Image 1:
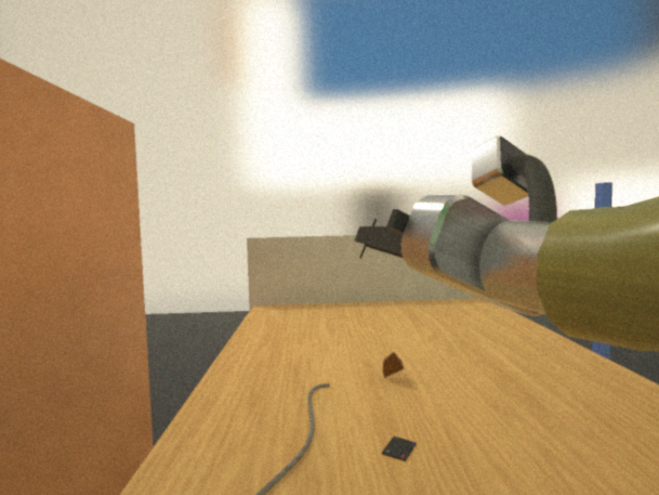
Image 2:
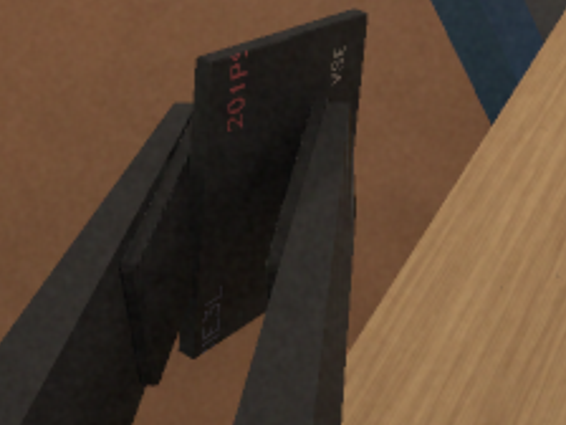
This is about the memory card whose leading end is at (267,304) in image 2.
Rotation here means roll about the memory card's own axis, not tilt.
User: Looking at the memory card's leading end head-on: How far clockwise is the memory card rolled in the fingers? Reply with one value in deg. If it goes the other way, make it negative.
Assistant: -30.8
